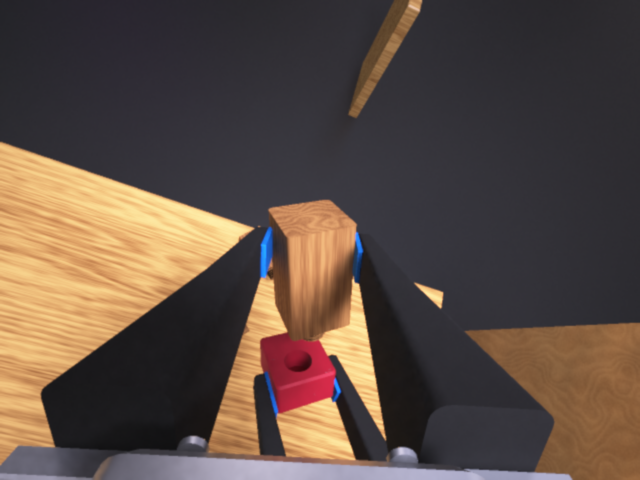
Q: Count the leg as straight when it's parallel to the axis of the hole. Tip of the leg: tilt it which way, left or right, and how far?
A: 3° to the left
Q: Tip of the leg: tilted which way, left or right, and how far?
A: 3° to the right
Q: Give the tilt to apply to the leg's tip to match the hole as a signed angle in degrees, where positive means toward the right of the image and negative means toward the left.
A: -3°
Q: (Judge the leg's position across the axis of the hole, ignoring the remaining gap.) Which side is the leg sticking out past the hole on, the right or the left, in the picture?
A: right
